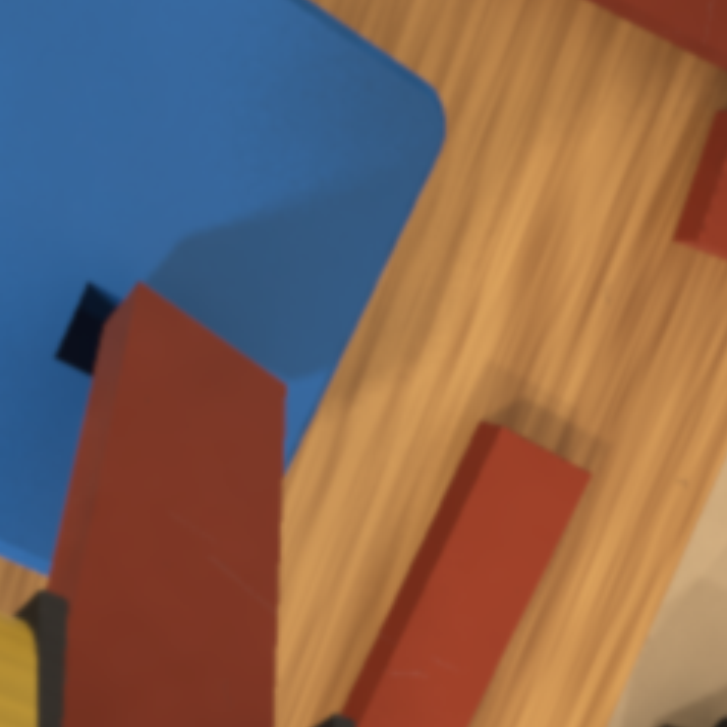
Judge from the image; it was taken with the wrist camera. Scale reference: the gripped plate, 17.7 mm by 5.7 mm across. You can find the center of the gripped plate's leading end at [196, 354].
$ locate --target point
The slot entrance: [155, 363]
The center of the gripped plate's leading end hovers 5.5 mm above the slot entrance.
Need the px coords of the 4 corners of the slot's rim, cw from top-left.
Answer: [88, 280], [252, 369], [218, 441], [53, 357]
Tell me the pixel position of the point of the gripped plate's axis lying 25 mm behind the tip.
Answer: [178, 495]
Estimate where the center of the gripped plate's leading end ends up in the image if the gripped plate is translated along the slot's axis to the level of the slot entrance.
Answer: [174, 348]
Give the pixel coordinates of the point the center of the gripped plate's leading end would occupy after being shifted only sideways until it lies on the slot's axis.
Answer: [176, 370]
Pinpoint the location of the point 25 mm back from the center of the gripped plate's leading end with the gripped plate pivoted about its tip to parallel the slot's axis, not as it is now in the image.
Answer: [317, 385]
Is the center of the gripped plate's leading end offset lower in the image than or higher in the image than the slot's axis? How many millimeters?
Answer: 1.9 mm higher
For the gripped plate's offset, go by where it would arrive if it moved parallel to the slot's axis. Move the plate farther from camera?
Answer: No
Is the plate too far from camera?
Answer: Yes
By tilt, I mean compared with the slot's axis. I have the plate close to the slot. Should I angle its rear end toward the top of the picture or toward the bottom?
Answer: Top
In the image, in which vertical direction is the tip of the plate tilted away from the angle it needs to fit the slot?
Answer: Up
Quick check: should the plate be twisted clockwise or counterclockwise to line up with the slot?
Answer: counterclockwise
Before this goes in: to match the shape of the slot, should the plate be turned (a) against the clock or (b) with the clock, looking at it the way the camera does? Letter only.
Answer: a
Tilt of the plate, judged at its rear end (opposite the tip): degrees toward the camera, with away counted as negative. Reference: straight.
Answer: 20°
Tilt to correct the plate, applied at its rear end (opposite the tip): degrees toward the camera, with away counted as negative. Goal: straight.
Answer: -20°
